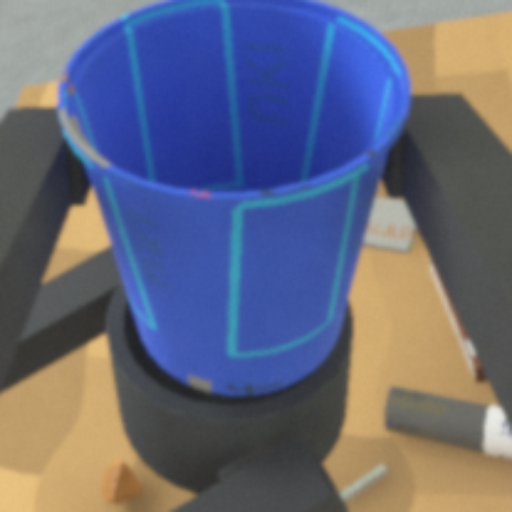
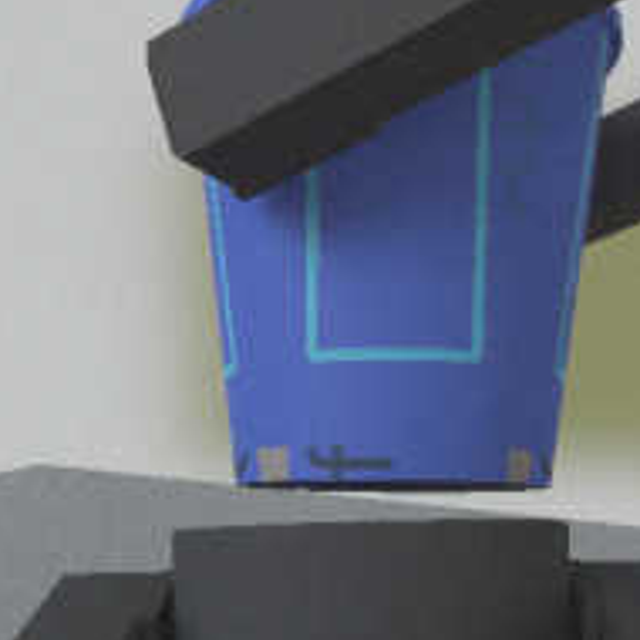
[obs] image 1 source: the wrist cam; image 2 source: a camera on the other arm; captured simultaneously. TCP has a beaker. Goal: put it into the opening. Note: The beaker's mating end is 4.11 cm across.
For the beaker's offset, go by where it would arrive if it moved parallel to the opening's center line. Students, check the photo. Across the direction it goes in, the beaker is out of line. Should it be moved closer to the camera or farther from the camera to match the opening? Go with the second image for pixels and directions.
Closer
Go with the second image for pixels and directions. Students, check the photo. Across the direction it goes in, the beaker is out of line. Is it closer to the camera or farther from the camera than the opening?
Farther
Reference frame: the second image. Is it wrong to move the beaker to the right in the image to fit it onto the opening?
Yes
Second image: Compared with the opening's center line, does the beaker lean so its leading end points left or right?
left
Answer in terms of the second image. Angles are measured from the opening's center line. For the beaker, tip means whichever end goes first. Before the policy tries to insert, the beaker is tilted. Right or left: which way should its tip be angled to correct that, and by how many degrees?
Right, 2.1 degrees
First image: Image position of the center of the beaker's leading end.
(238, 306)
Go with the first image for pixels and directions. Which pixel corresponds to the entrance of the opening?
(228, 314)
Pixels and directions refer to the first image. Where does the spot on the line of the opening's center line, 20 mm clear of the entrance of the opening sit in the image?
(226, 244)
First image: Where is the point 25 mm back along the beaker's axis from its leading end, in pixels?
(235, 217)
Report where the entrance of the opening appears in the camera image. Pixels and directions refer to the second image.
(368, 526)
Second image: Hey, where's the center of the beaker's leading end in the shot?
(392, 487)
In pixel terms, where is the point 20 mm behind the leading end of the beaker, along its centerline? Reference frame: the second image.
(394, 333)
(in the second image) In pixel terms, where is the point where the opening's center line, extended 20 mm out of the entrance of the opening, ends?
(365, 372)
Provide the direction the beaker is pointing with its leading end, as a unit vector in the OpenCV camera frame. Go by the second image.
[-0.01, 1.00, 0.06]
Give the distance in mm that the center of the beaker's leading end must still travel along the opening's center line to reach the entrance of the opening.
5 mm
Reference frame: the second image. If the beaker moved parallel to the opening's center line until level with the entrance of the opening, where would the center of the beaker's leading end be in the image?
(392, 525)
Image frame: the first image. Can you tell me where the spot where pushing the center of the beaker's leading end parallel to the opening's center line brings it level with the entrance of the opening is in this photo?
(239, 323)
